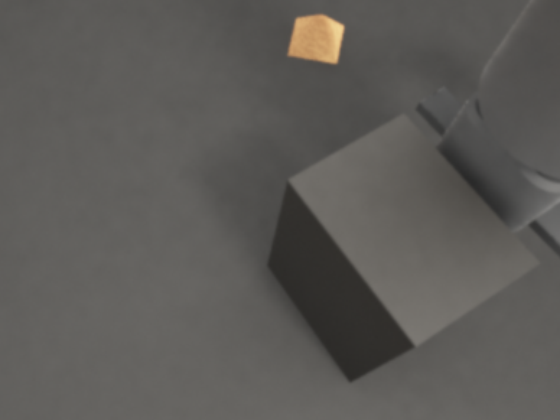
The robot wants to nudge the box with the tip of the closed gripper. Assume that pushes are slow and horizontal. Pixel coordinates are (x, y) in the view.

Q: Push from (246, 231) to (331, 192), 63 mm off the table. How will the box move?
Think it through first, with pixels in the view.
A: In the view, it goes mostly right.
The center of mass is at (373, 264). Projected to the push's height, it's at (384, 251).
The push's line passes above the center of mass.
Pushing right, above the center of mass, turns it clockwise.
Answer: It slides, and turns clockwise by about 30° (seen from above).
